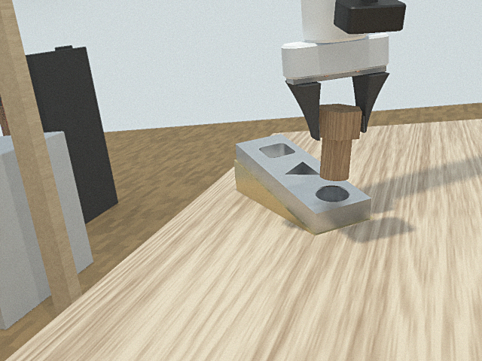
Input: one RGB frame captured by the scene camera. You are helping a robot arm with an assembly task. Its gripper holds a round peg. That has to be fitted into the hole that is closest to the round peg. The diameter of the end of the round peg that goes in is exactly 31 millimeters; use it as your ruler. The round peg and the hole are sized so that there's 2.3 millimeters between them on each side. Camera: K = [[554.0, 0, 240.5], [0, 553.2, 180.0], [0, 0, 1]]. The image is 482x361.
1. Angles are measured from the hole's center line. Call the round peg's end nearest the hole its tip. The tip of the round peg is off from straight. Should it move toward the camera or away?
away
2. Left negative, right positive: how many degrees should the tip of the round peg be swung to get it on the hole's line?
2.9°
